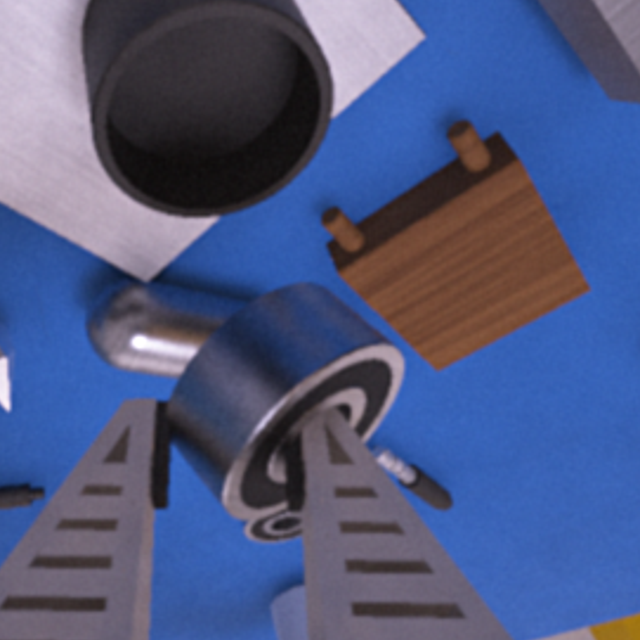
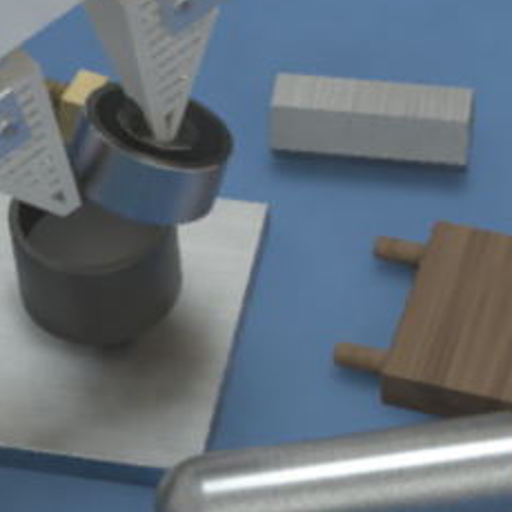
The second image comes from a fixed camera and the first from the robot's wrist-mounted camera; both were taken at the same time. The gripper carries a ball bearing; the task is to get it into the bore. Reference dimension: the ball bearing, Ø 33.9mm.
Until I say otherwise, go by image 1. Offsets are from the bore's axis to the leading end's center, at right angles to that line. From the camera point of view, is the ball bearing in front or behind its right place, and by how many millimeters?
Behind, 24 mm
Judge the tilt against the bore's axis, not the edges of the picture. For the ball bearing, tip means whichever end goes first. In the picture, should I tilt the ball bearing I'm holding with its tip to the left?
No
